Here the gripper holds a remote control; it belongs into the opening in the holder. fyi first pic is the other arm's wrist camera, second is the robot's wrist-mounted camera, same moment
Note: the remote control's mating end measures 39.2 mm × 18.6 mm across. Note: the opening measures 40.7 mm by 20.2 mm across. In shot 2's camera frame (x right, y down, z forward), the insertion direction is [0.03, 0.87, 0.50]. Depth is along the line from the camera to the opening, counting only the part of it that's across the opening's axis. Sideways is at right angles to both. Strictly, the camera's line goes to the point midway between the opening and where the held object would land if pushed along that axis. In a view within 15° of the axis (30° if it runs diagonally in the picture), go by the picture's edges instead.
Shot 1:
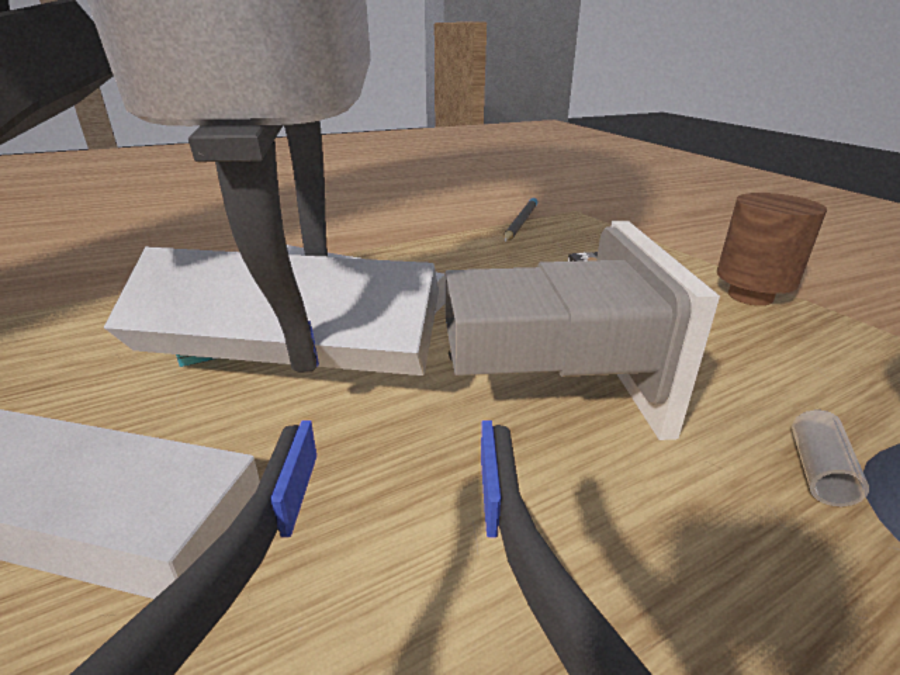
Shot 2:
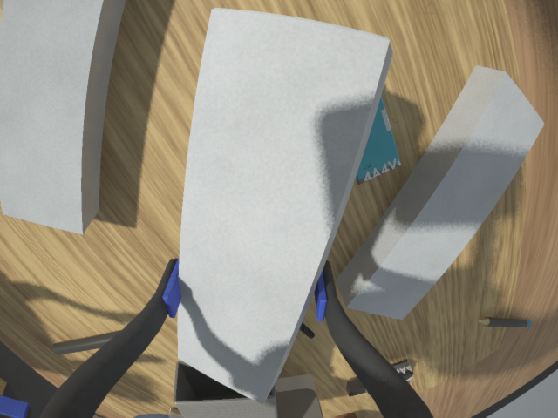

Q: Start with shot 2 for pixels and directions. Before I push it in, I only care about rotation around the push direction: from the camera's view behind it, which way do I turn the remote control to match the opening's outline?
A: Counterclockwise

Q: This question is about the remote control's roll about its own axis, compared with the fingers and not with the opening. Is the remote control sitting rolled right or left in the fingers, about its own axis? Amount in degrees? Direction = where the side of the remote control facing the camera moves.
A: Left, 23°

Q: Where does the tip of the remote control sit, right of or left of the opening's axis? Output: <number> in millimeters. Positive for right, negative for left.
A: 4

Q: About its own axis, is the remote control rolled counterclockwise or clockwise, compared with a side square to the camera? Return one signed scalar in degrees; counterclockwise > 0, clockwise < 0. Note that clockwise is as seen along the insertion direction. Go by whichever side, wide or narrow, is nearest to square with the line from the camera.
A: -20

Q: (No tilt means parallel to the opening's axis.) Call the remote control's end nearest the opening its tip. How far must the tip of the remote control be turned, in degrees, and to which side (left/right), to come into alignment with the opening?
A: 14 degrees, right

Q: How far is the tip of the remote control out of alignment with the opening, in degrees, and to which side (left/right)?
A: 14 degrees, left
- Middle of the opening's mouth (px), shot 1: (449, 319)
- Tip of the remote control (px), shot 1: (429, 319)
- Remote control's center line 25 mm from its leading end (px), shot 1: (366, 314)
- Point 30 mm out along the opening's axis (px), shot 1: (369, 322)
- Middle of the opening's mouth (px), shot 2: (222, 379)
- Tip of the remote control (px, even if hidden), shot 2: (229, 367)
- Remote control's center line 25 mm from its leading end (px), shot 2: (237, 330)
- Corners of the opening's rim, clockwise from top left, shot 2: (178, 362), (267, 356), (272, 395), (175, 400)
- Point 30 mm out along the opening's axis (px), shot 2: (209, 339)
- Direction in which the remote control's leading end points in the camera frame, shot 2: [-0.22, 0.87, 0.45]
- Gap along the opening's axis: 7 mm
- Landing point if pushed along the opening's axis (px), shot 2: (232, 375)
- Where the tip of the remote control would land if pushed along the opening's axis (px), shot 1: (448, 318)

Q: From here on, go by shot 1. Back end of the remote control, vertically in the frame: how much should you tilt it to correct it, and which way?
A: 6°, down

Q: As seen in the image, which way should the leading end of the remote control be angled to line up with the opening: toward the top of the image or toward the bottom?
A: top

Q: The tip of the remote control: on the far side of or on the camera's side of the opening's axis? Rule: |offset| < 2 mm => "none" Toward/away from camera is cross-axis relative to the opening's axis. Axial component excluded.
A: Far side

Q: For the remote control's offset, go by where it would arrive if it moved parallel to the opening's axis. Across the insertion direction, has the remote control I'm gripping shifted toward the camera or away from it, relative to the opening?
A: It has shifted away from the camera.
